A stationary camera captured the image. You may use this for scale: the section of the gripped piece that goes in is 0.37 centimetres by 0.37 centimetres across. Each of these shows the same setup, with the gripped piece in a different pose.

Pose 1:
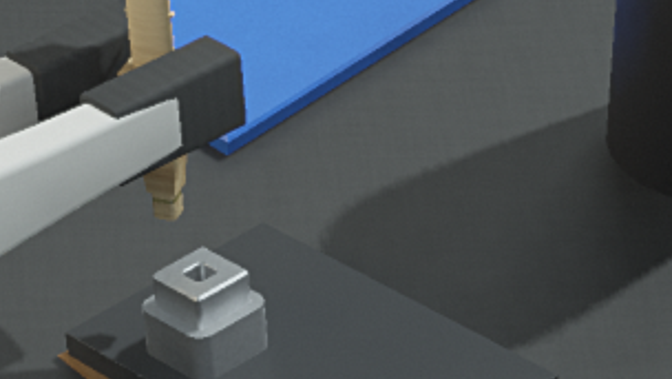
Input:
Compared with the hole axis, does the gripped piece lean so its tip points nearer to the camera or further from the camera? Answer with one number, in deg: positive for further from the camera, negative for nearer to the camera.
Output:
0
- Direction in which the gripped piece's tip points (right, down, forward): [0.11, 0.84, 0.53]
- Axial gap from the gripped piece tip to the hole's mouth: 6 mm

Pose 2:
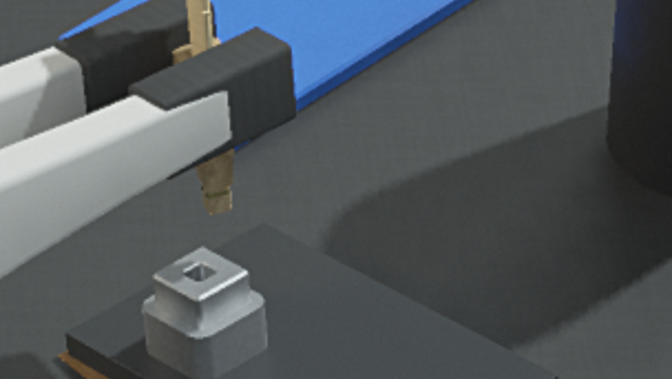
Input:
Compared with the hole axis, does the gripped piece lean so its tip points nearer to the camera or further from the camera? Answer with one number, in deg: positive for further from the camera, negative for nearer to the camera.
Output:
0
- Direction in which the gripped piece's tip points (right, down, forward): [0.11, 0.85, 0.52]
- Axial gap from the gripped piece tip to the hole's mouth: 9 mm

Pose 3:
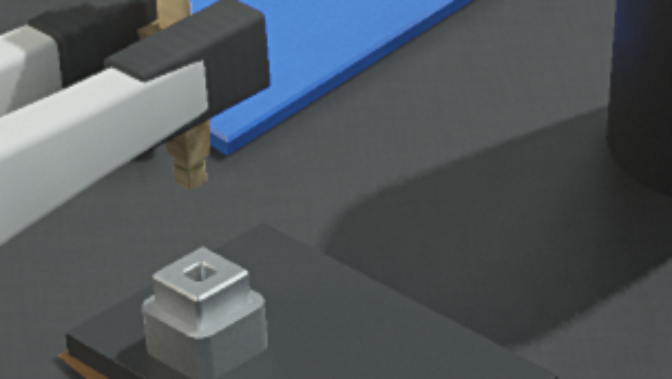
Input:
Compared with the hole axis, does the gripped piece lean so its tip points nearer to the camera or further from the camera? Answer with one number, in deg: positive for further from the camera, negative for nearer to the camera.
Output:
0
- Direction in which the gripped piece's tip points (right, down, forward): [0.11, 0.85, 0.52]
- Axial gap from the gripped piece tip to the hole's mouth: 16 mm

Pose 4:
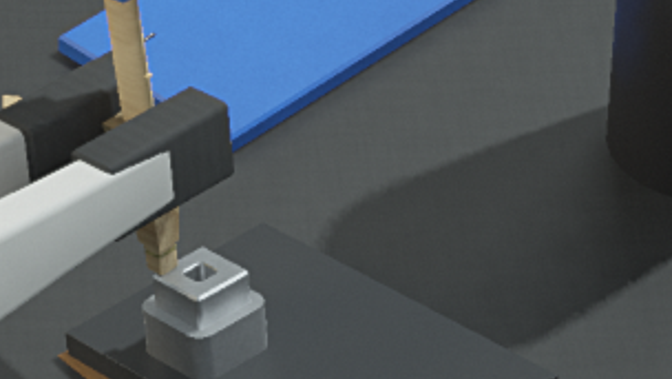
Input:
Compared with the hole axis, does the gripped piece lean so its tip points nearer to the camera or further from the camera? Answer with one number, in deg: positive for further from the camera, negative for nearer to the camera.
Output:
1
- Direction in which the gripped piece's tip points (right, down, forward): [0.15, 0.83, 0.54]
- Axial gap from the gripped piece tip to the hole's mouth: 0 mm

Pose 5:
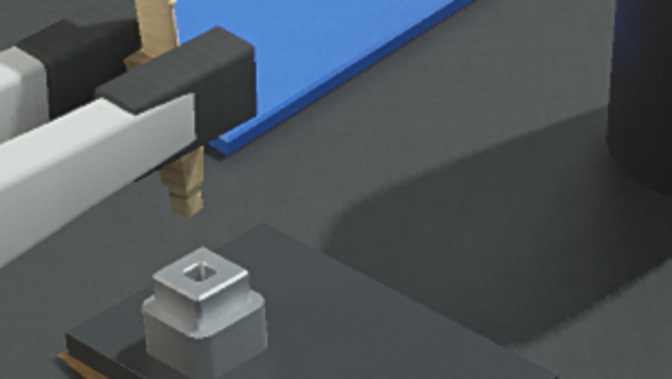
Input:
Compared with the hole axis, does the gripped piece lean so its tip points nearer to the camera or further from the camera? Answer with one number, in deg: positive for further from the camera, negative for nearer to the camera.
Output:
-4
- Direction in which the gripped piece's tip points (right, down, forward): [0.16, 0.87, 0.46]
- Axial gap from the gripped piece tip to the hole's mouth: 11 mm
